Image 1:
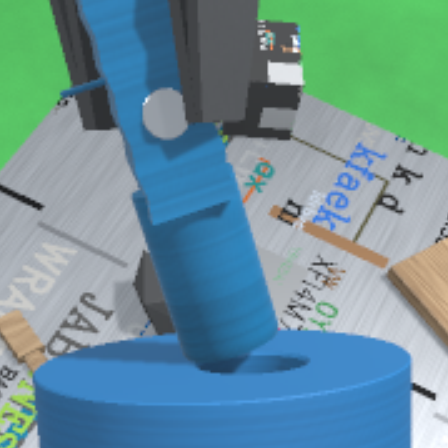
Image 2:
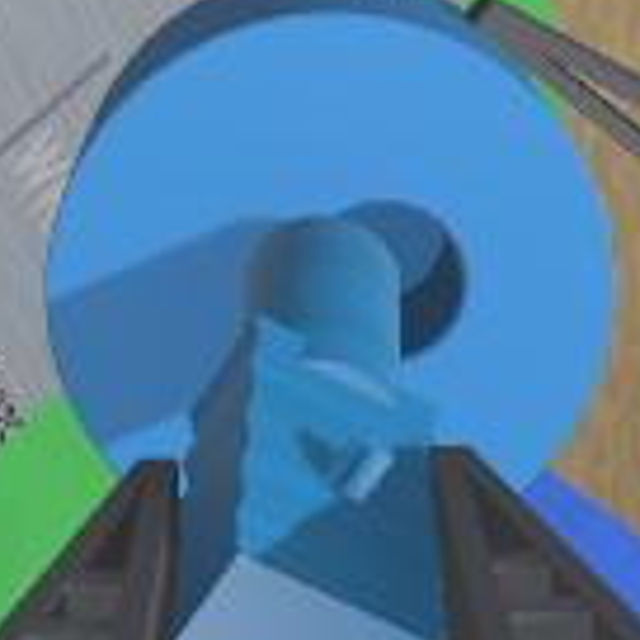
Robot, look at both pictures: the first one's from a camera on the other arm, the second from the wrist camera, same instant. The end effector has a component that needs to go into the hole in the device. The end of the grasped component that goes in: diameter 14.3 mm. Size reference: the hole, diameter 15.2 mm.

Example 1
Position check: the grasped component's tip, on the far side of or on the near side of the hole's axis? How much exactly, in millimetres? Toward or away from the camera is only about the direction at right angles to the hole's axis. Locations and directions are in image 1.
far side, 5.0 mm
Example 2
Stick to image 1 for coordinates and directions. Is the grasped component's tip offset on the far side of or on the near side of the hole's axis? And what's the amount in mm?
far side, 5.0 mm
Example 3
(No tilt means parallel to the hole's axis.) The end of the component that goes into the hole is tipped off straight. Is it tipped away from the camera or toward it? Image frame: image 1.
away
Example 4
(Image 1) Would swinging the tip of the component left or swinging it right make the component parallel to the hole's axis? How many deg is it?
left, 13.9 deg
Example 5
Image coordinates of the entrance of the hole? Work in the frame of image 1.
x=252, y=362
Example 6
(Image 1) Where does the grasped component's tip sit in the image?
x=231, y=342
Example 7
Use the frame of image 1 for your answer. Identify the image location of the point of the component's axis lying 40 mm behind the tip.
x=143, y=58
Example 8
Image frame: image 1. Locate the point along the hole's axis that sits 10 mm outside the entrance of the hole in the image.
x=249, y=290
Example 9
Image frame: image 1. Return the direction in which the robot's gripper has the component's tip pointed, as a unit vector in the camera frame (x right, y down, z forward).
[0.28, 0.88, 0.38]
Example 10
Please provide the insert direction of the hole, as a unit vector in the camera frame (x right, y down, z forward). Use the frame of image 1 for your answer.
[0.04, 0.96, 0.27]
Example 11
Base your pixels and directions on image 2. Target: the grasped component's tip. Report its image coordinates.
x=321, y=280
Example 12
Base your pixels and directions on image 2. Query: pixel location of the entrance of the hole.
x=381, y=284
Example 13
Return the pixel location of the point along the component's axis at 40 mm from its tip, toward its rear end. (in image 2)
x=306, y=557
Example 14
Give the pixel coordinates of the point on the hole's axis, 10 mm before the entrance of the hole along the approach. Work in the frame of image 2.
x=387, y=315
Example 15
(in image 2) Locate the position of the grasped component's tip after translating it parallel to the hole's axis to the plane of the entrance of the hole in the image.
x=321, y=274
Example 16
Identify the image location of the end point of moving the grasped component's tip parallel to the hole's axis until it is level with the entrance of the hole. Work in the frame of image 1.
x=232, y=356
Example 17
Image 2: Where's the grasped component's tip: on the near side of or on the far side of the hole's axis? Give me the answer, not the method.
near side
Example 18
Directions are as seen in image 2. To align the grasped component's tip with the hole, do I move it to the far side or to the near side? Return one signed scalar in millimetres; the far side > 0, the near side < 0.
1.7
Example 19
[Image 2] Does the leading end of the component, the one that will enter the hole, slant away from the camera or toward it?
toward
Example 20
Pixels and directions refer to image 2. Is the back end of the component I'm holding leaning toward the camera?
No.
